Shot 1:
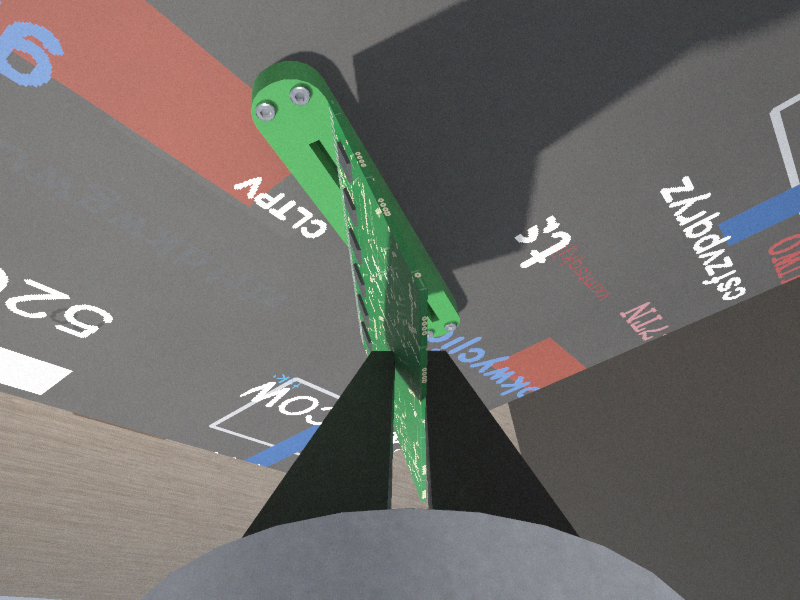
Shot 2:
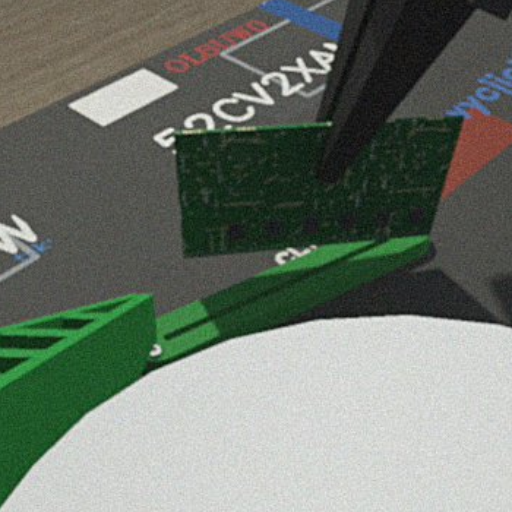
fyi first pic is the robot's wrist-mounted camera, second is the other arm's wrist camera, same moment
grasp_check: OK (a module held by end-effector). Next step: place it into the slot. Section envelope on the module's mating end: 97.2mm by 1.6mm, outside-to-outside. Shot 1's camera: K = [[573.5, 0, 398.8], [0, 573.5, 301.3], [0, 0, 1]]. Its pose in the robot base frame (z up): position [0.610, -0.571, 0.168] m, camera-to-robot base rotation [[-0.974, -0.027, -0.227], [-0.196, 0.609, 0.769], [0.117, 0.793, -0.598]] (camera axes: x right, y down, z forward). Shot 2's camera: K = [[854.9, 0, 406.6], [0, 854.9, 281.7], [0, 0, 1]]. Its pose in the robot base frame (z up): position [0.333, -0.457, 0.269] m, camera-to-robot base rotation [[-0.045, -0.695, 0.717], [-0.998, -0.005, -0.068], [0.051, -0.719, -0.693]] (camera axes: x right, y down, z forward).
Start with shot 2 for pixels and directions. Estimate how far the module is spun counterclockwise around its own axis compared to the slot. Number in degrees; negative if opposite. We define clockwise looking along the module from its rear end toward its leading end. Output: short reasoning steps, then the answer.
Across its leading end, its midline runs from [190, 256] to [423, 234]
Matched to the slot, that would run from [204, 293] to [405, 203]
So it's rolled about 22° clockwise
Answer: -22
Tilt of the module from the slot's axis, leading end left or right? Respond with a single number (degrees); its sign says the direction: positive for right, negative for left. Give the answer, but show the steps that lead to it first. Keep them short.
Leading end at [311, 245]
50 mm back along its center line: [321, 157]
If it were straight, that would be at [307, 138]
The difference has a component of 12.9 px right
At about 2.89 px/mm, that's 12.9 / 2.89 = 4.5 mm
Its rear end leans asin(4.5 / 50) = 5° that way, so its leading end points left
Answer: -5
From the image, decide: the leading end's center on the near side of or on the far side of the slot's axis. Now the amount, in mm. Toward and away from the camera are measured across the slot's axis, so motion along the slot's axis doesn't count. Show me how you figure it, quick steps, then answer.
Shot 2: leading end at [311, 245], slot at [283, 285]
Shot 1: leading end at [350, 243], slot at [386, 249]
Let g be the gap along the axis, d the offset away from shot 2's camera, and s the offset to the right in shot 2
s ≈ 11.3 mm
In shot 2 it looks 14.8 mm out along the axis: 0.72 g + 0.7 d - 0.02 s = 14.8
In shot 1 it looks -11.0 mm across the axis (right is positive): -0.98 d + 0.19 s = -11.0
Solving: g = 7.8 mm, d = 13.4 mm
Answer: 13.4 mm to the far side
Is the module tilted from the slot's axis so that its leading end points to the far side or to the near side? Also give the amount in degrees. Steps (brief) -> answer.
Leading end at [311, 245]
50 mm back along its center line: [321, 157]
If it were straight, that would be at [307, 138]
The difference has a component of 16.5 px to the near side
At about 1.68 px/mm, that's 16.5 / 1.68 = 9.8 mm
Its rear end leans asin(9.8 / 50) = 11° that way, so its leading end points to the far side
Answer: 11 degrees to the far side
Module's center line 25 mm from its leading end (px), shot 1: [373, 301]
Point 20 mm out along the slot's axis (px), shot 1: [393, 295]
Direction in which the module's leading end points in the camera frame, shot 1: [-0.32, -0.72, 0.62]
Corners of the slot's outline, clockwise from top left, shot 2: [164, 334], [383, 237], [388, 241], [168, 340]
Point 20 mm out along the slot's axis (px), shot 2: [281, 246]
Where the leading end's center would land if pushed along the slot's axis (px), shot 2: [311, 260]
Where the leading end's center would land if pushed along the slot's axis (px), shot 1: [348, 225]
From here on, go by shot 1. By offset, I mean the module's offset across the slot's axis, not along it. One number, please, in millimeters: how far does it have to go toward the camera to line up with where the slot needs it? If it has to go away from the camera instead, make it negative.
-13.2 mm
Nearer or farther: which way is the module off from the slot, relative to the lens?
Nearer
